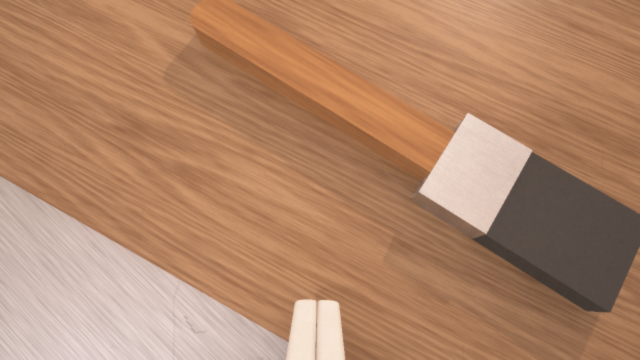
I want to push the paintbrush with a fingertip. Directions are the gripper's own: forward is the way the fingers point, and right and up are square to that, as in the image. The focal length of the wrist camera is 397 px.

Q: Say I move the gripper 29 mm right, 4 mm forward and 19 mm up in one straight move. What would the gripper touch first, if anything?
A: Nothing

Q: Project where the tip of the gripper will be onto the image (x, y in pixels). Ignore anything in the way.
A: (410, 265)

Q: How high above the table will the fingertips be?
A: 16 mm
